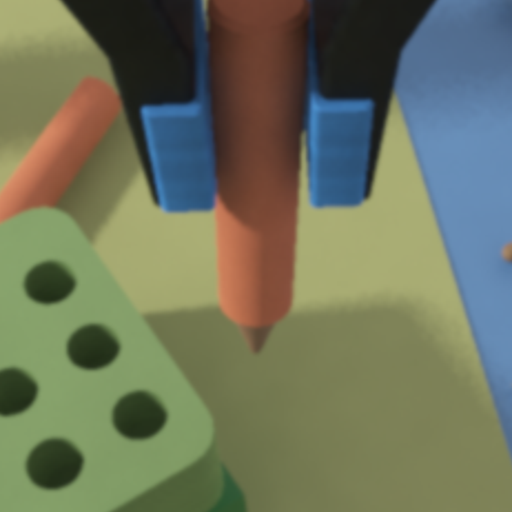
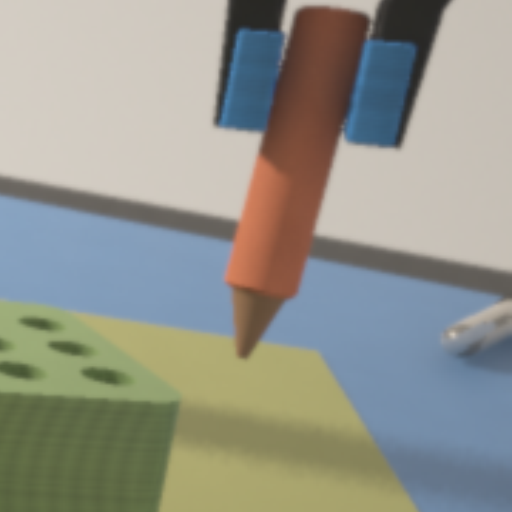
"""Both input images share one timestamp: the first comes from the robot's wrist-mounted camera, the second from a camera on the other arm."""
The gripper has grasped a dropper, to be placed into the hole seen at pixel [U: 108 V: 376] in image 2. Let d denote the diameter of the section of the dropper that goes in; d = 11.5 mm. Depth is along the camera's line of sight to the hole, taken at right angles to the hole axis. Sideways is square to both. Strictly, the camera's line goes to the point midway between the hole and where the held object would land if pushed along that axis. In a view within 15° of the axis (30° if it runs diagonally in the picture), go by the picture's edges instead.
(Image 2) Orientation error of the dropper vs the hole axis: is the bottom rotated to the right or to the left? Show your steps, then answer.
Bottom at (241, 357)
50 mm back along its center line: (299, 140)
If it were straight, that would be at (287, 139)
The difference has a component of 14.0 px to the right
At about 5.19 px/mm, that's 14.0 / 5.19 = 2.7 mm
Its upper end leans asin(2.7 / 50) = 3° that way, so its bottom points to the left
Answer: left
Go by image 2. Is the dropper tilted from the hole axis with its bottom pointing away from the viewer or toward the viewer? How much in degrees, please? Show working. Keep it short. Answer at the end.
If it were straight, the dropper would be seen about 76° from end-on
It's seen about 84° from end-on
Its upper end leans 84 - 76 = 8° away from the viewer, so its bottom points toward the viewer
Answer: 8 degrees toward
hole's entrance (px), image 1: (139, 414)
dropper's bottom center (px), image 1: (255, 349)
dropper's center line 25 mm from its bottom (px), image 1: (256, 267)
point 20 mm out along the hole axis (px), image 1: (123, 369)
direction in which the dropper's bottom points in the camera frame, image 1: [-0.07, 0.51, 0.86]
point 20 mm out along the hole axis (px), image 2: (123, 293)
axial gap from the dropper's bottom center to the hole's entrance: 7.8 mm
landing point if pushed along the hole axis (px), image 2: (234, 390)
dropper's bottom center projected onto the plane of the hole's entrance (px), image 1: (257, 367)
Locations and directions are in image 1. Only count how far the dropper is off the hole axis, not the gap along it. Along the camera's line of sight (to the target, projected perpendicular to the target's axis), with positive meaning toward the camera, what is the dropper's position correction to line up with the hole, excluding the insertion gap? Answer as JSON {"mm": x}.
{"mm": 6.2}
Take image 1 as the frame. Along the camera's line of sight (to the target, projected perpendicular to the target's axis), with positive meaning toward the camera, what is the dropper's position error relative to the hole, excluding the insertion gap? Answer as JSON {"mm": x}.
{"mm": -6.2}
